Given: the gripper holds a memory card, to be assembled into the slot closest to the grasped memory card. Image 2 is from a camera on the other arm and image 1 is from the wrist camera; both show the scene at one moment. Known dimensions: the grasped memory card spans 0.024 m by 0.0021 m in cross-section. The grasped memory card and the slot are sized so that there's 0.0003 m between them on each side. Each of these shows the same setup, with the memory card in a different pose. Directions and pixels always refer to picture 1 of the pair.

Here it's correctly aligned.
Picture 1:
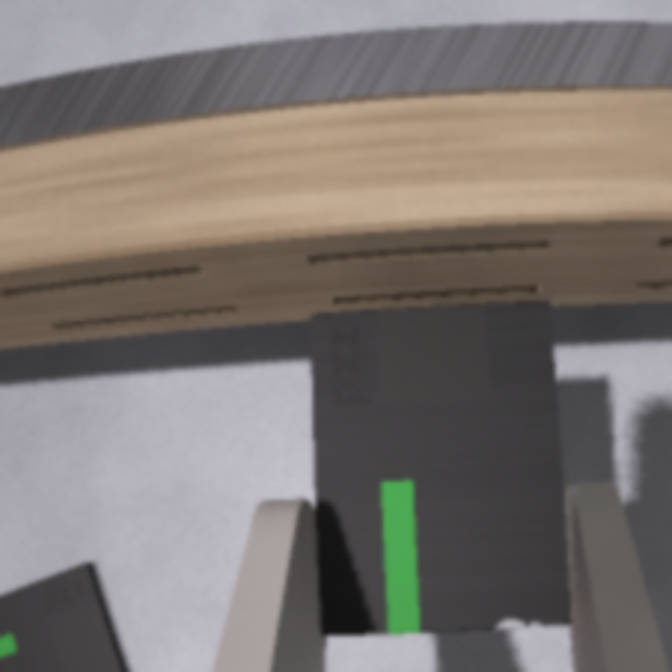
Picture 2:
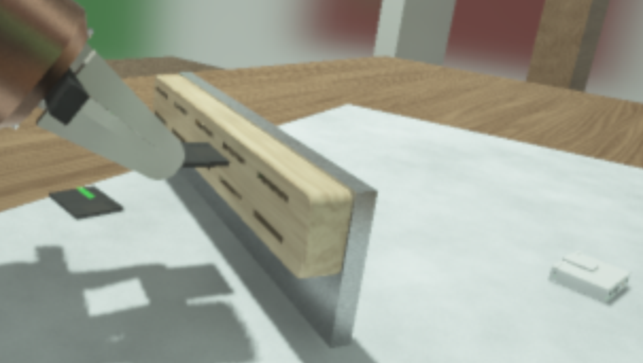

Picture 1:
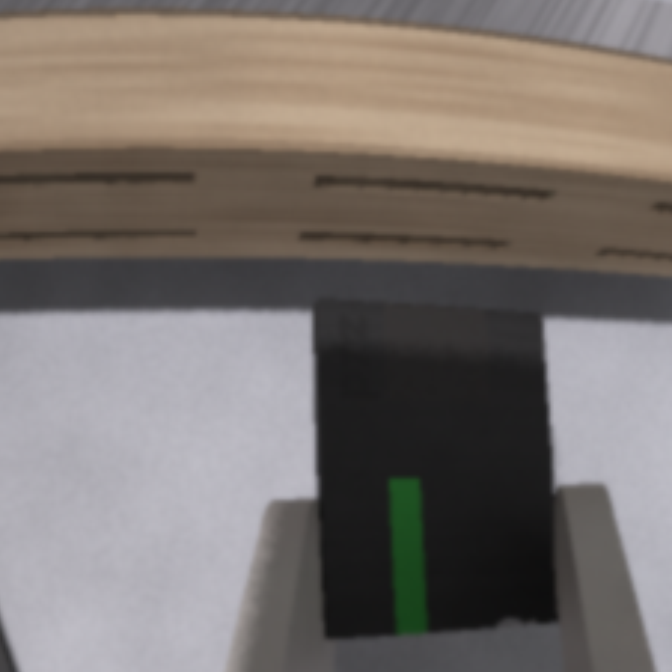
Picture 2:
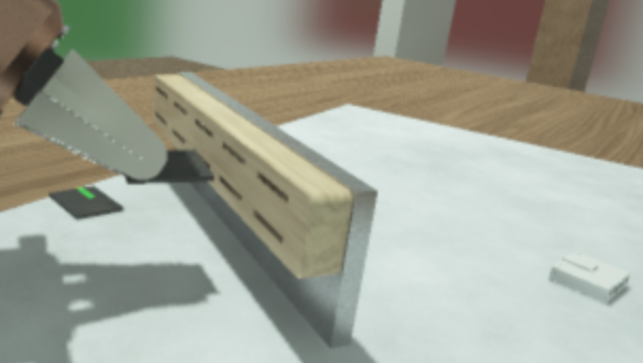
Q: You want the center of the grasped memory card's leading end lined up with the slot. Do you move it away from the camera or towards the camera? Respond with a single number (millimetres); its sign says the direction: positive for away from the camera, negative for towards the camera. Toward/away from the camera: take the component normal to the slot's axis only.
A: -4.1

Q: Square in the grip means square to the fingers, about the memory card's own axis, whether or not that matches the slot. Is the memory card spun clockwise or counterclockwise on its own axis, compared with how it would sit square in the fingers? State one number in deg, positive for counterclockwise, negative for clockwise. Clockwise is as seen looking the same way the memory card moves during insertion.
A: -23
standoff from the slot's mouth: 11.4 mm

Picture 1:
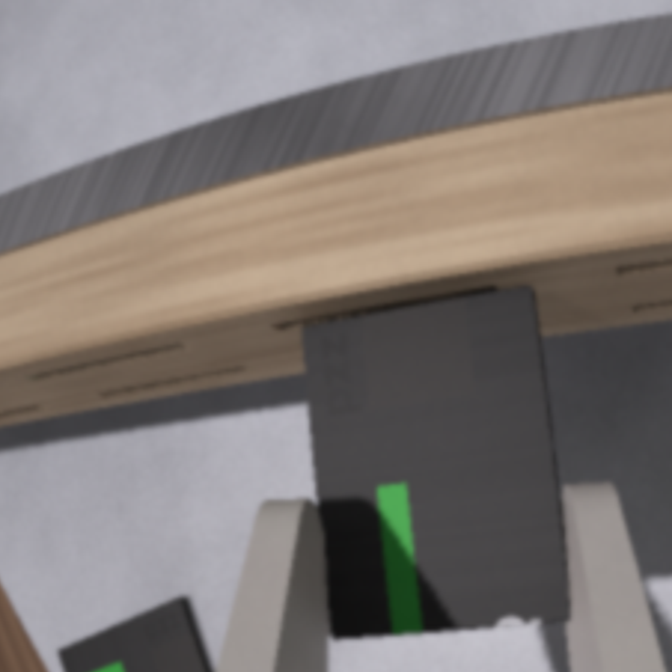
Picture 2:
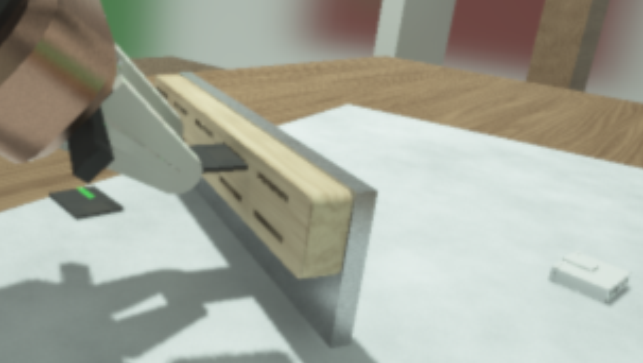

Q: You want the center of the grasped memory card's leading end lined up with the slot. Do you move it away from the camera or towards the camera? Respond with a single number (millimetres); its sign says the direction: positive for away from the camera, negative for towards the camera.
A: 1.4

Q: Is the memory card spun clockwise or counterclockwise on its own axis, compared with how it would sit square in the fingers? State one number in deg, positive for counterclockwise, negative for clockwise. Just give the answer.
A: 14
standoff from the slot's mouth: 0.5 mm

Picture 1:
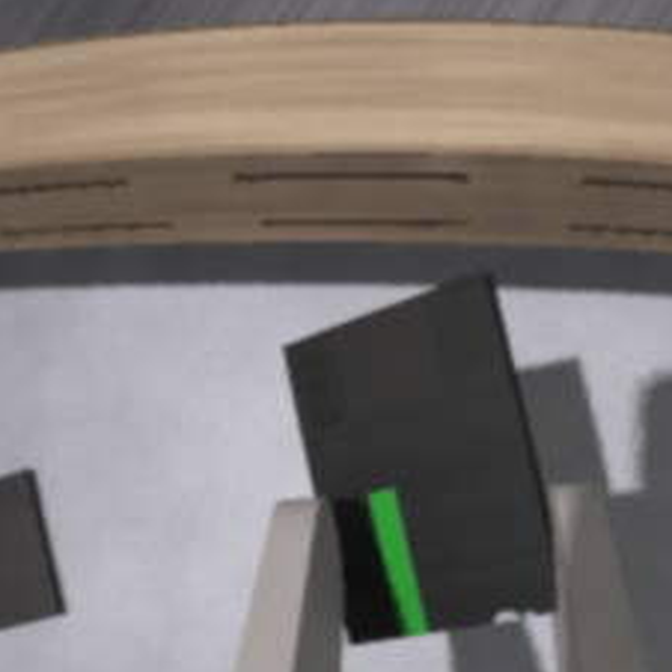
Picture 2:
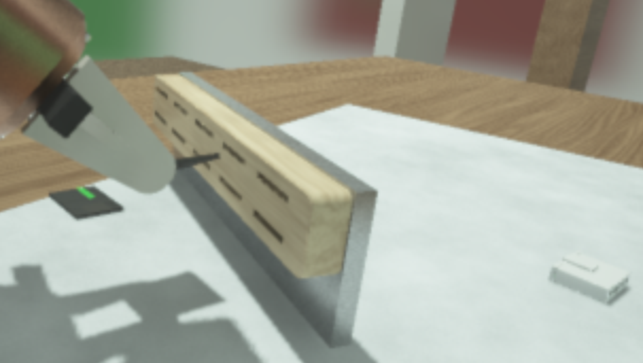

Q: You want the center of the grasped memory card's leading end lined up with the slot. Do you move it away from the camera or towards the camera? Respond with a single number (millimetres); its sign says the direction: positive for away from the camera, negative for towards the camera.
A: -0.5

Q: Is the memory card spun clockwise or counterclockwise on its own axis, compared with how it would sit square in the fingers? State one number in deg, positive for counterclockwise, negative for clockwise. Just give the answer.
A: 26
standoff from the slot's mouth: 13.8 mm
